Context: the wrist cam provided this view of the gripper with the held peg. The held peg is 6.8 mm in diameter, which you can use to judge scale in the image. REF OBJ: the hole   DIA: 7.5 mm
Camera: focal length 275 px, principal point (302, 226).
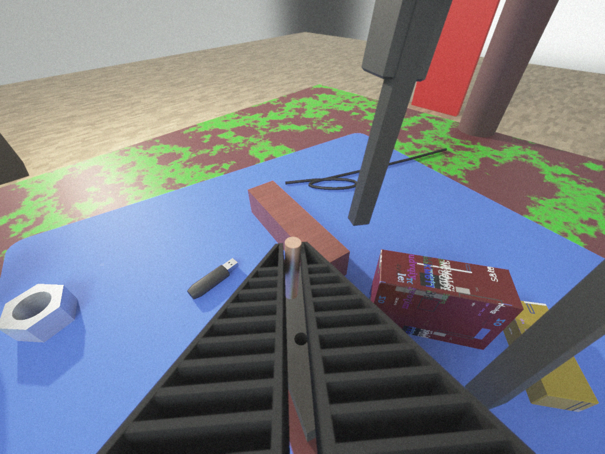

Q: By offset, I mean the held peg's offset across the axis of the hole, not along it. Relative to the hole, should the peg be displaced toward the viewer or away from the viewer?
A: Toward the viewer

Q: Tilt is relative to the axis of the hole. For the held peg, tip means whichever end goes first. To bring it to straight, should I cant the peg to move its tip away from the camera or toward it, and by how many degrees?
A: Tip away from the camera, 2°

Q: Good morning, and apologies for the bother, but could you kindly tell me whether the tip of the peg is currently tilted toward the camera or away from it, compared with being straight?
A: Toward

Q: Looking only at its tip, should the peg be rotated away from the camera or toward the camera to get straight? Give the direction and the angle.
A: Away from the camera, 2°

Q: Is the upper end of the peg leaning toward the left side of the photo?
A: No

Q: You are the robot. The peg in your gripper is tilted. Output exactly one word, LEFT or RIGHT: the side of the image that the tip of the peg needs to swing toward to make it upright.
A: RIGHT

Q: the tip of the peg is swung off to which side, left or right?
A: left

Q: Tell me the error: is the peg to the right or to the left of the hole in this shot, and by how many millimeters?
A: To the left, 4 millimeters

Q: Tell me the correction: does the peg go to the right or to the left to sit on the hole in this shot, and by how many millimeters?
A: To the right, 4 millimeters
